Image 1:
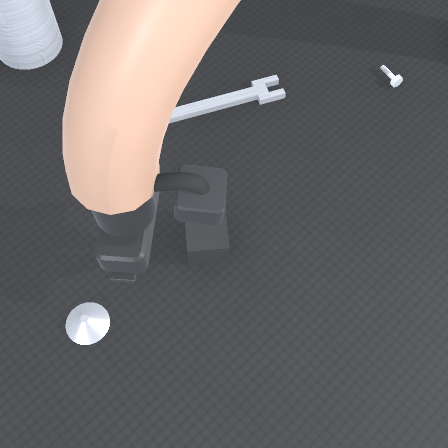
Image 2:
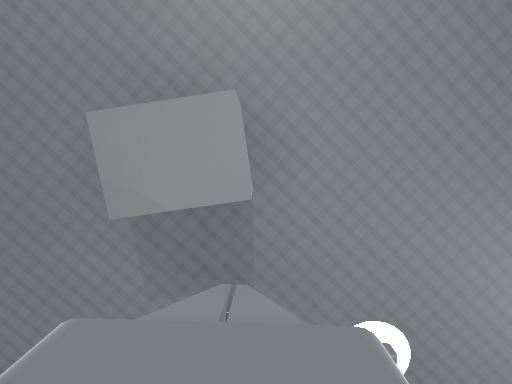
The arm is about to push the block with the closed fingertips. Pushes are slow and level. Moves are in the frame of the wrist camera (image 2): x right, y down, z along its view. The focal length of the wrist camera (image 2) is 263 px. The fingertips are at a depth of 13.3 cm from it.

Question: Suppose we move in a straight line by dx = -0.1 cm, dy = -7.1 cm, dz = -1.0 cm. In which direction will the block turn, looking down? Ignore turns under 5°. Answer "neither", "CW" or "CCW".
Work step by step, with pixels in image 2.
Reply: The push goes from (234, 290) to (230, 147).
In image 2, it goes mostly up.
The center of mass is at (182, 156). Projected to the push's height, it's at (187, 156).
The push's line passes right of the center of mass.
Pushing up, right of the center of mass, turns it counterclockwise.
Answer: CCW

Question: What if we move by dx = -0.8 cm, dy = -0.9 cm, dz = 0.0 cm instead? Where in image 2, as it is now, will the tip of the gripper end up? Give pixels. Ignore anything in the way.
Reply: (218, 272)
